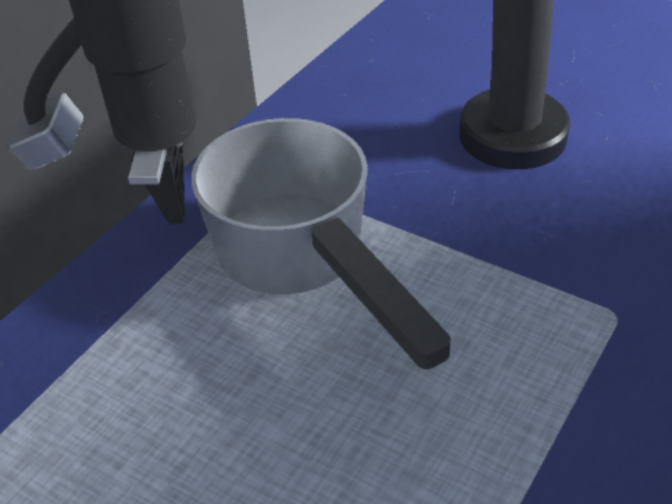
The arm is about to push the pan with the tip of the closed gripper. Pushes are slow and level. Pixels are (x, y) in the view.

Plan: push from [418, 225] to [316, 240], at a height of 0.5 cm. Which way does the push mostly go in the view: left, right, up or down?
left

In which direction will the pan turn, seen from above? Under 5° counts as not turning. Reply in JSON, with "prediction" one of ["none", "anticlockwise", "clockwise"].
{"prediction": "none"}
